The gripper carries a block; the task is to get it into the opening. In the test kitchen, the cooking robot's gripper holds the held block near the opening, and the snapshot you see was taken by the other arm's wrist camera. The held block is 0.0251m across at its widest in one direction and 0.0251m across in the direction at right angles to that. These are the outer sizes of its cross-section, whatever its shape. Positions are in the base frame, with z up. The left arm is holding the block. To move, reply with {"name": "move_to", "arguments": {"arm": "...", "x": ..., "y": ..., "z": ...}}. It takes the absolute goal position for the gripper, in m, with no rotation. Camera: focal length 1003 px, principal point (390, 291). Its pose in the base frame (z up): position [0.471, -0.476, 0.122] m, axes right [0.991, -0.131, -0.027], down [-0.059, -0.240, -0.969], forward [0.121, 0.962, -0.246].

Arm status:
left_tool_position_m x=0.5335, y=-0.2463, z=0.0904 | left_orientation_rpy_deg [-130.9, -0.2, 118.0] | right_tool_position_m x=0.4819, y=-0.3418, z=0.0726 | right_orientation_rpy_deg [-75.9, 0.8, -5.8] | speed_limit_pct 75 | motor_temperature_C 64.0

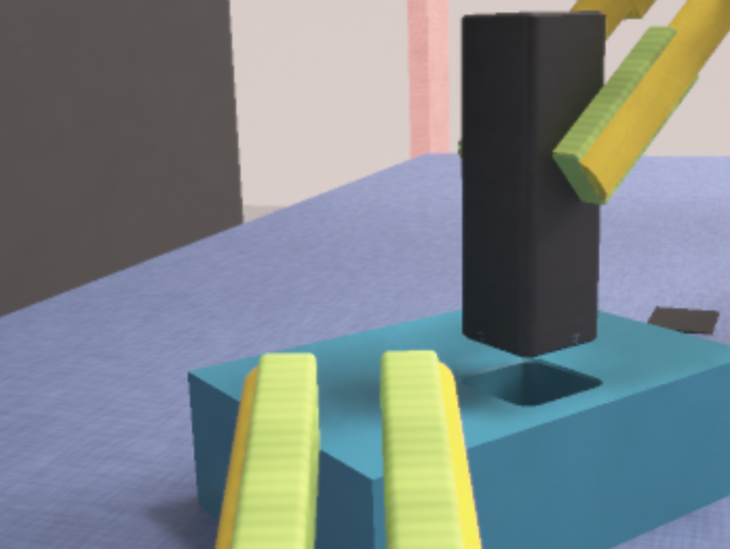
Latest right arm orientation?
[-75.9, 0.8, -5.8]
